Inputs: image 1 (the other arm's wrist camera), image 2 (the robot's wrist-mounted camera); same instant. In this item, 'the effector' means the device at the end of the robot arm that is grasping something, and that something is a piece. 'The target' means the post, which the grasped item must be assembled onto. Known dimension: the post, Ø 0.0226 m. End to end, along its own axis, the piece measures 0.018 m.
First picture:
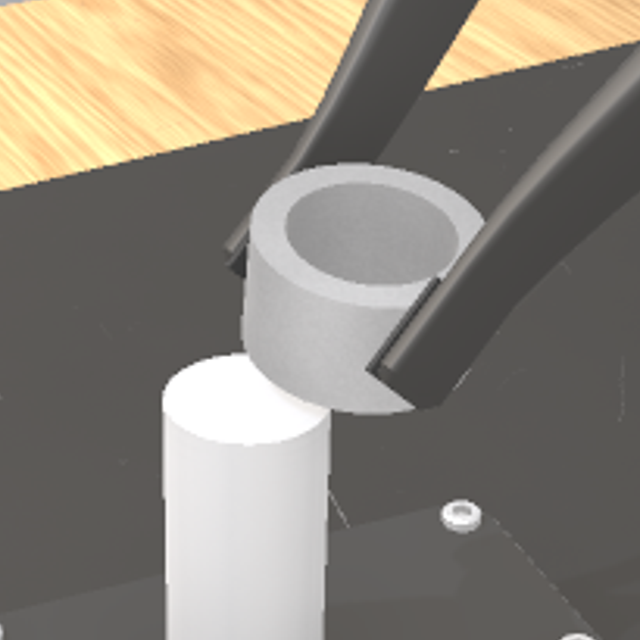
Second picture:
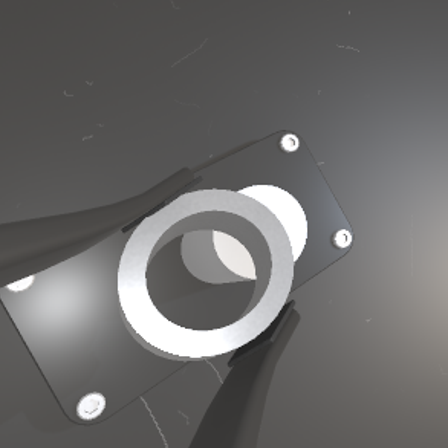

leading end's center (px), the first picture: (357, 339)
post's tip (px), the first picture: (247, 397)
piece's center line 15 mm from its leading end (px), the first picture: (369, 251)
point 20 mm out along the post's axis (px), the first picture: (248, 267)
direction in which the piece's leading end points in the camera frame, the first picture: [-0.11, 0.74, 0.66]
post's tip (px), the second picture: (262, 230)
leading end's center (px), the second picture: (201, 281)
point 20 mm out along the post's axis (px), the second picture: (287, 222)
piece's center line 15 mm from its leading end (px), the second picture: (209, 270)
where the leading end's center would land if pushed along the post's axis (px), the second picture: (198, 282)
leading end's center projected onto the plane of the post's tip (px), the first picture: (356, 362)
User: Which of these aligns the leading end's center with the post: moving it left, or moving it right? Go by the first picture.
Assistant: left
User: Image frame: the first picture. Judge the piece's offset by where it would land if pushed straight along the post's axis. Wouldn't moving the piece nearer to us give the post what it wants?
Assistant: Yes
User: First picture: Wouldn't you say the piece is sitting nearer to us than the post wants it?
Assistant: No
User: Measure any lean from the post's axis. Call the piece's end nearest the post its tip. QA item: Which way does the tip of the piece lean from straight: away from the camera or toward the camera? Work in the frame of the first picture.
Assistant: The tip leans 8° away from the camera.
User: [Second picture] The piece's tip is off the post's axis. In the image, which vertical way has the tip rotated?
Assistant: Down
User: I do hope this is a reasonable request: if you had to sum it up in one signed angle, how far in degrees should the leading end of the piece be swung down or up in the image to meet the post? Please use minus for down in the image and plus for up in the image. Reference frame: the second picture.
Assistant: +7°
